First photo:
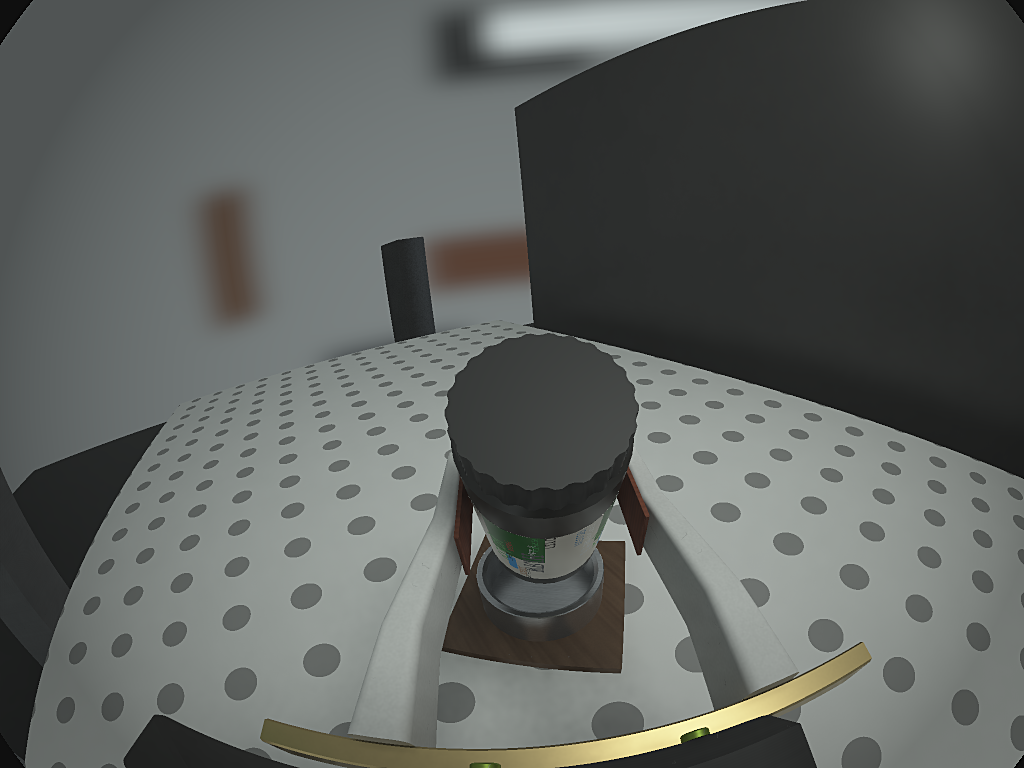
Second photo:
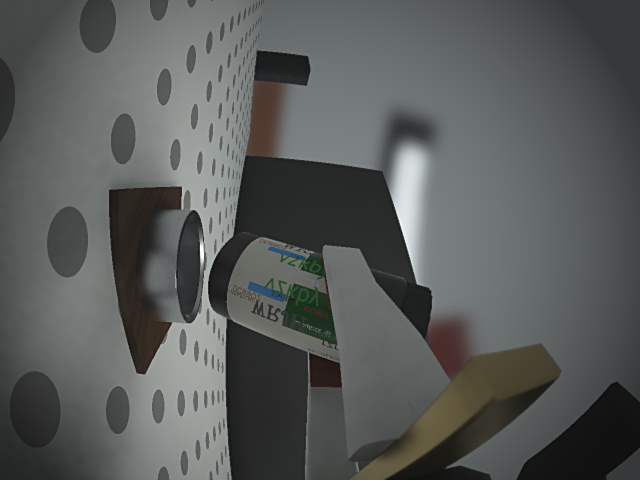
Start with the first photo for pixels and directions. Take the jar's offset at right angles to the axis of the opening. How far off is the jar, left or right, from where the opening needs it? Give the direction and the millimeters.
3.2 mm right
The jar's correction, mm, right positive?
-3.2 mm
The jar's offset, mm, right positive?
3.2 mm
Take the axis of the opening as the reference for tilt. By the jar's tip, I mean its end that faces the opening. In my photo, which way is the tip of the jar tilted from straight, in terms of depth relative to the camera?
Away from the camera
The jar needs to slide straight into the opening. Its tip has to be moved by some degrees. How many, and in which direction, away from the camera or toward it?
30 degrees, toward the camera.
